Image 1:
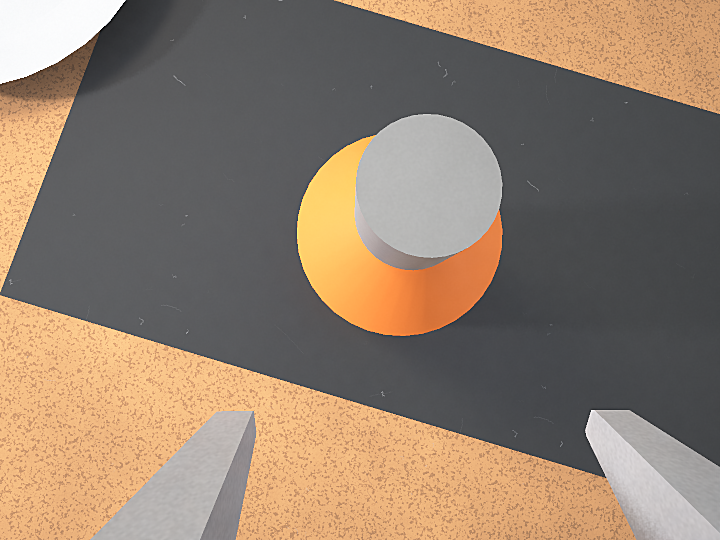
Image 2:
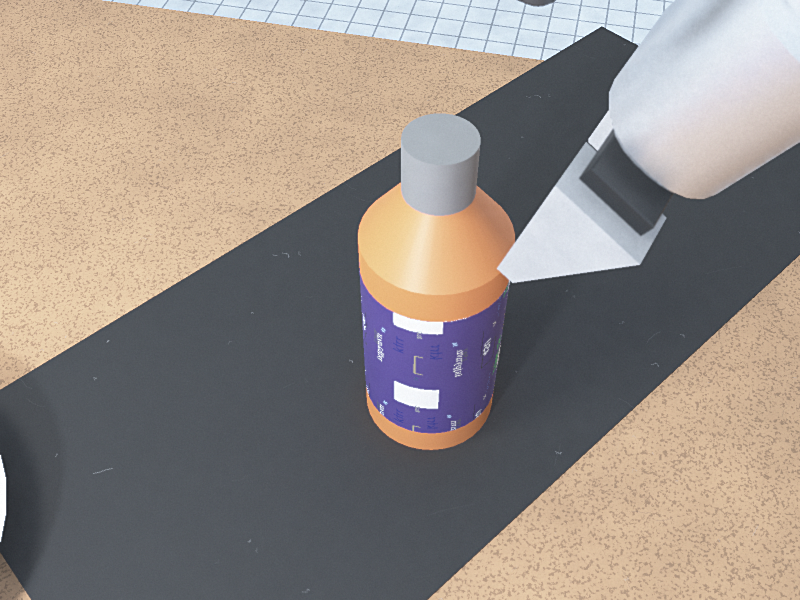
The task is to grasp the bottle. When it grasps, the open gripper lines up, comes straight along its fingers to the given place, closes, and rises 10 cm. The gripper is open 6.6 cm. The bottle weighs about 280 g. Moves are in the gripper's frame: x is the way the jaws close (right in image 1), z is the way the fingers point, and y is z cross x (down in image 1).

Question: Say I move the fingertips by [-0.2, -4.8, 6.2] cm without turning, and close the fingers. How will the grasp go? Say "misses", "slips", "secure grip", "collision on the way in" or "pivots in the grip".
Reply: secure grip

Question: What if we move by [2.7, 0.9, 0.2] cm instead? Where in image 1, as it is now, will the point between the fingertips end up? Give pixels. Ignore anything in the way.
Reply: [546, 447]

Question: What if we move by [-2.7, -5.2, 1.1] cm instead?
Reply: [278, 141]

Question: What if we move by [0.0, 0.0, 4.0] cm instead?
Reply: [401, 317]

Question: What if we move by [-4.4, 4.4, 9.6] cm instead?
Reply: [283, 337]
